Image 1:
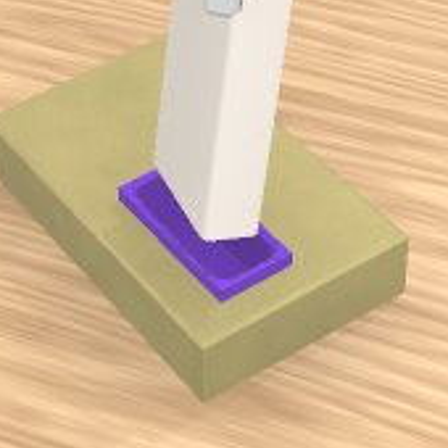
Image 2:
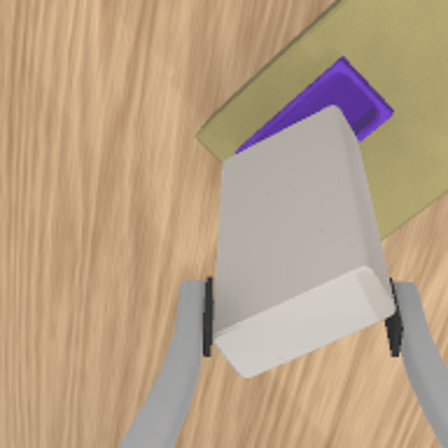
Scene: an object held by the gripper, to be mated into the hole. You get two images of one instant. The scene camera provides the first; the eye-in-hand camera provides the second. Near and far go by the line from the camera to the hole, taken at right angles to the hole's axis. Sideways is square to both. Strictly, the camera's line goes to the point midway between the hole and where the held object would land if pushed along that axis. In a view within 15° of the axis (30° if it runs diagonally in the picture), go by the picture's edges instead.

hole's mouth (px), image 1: (202, 218)
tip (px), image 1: (203, 198)
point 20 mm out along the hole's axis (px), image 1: (202, 165)
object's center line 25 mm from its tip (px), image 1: (214, 118)
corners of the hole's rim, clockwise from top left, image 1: (129, 187), (184, 160), (279, 250), (222, 280)
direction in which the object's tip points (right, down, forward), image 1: [-0.05, 0.88, 0.47]
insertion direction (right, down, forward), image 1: [0.10, 0.77, 0.63]
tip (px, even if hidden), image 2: (289, 152)
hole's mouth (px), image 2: (311, 135)
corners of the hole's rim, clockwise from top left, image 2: (244, 154), (340, 71), (381, 115), (284, 194)
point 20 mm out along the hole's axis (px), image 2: (300, 159)
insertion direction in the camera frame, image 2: [0.22, -0.45, 0.87]
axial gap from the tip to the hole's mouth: 12.5 mm
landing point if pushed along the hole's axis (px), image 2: (297, 137)
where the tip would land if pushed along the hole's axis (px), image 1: (204, 230)
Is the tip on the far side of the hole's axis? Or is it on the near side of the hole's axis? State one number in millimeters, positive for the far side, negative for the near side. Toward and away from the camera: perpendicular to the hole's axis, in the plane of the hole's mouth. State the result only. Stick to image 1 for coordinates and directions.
-4.7
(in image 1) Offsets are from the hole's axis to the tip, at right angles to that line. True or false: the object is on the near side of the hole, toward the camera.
True
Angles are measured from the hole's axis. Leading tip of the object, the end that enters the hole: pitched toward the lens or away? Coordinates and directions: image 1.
Toward the lens
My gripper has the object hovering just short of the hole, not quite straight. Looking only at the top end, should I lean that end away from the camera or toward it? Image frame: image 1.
Toward the camera.
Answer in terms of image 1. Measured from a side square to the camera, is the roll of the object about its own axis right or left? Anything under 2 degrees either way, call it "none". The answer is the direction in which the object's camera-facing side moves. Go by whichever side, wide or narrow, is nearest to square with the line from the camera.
right
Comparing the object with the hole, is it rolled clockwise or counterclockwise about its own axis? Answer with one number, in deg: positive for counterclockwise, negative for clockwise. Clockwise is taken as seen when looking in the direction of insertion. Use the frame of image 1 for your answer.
-16
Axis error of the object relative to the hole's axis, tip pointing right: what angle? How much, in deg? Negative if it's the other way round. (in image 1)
-7
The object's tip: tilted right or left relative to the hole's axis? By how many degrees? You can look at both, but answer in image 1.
left, 7 degrees
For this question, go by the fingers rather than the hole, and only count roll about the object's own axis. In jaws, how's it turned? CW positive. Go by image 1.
-31°
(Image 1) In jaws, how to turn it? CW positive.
+31°
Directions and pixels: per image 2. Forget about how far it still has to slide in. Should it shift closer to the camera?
Yes
